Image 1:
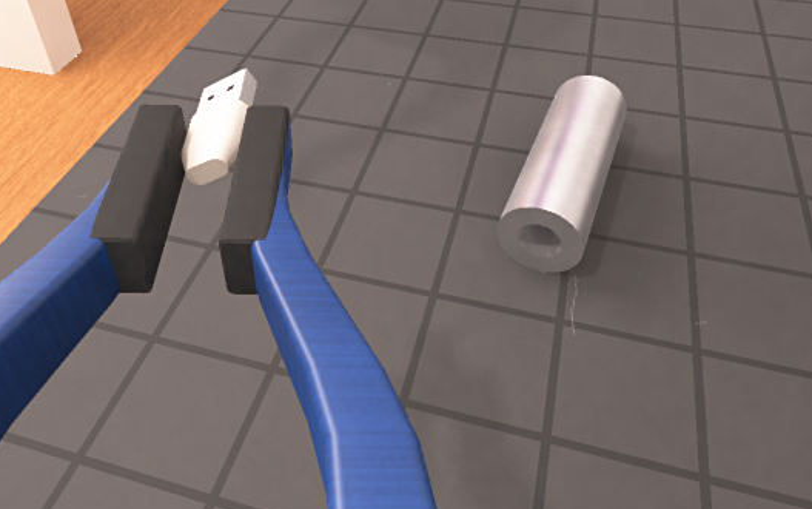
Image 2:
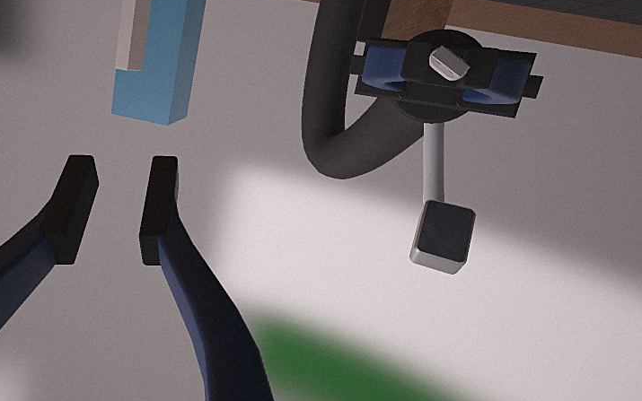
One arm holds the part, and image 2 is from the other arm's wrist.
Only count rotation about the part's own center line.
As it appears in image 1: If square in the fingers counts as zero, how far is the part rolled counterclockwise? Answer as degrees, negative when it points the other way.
30
